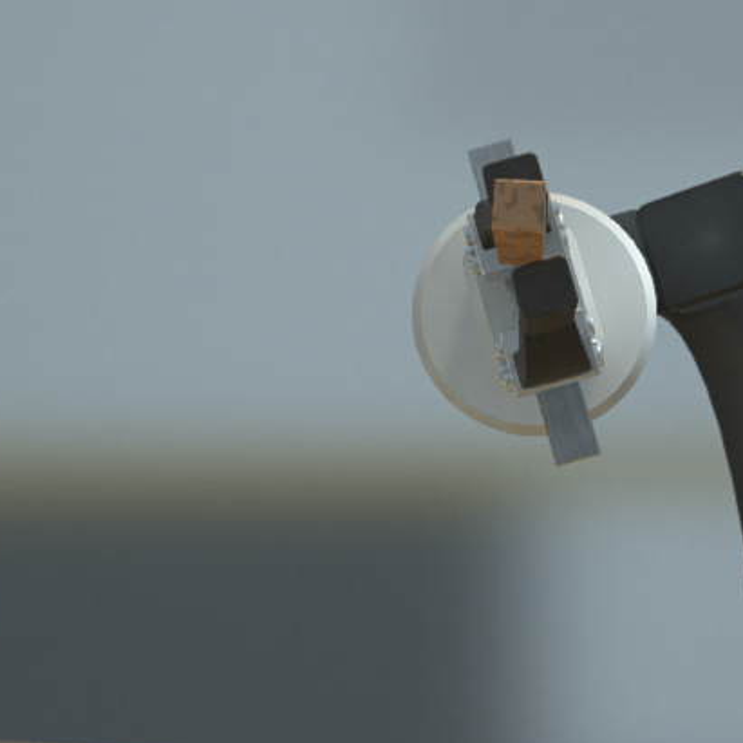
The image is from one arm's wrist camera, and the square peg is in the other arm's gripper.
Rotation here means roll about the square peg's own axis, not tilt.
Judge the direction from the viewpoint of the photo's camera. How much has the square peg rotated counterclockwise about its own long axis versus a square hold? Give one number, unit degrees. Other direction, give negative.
-18.9

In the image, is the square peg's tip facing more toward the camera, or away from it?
Toward
